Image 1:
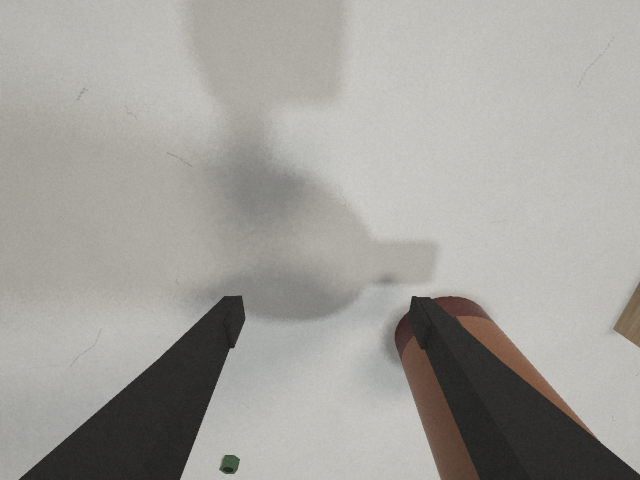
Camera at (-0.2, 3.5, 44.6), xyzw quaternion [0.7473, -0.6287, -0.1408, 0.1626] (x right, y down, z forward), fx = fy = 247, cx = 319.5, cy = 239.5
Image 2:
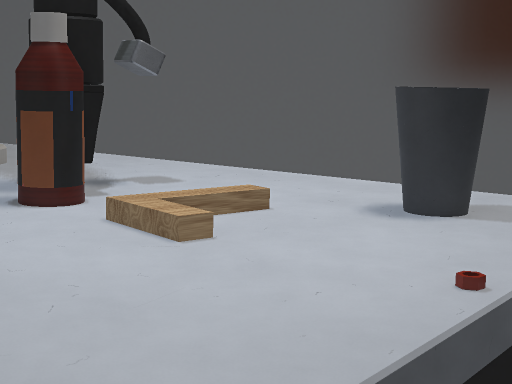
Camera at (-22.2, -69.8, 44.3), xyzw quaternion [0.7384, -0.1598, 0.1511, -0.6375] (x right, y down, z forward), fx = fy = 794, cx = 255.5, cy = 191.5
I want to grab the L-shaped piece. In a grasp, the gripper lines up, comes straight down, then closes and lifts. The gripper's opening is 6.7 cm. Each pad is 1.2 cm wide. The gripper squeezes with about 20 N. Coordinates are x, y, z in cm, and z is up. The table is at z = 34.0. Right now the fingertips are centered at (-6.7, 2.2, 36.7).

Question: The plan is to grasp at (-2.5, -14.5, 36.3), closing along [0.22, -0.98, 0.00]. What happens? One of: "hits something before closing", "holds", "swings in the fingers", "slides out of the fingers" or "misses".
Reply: misses
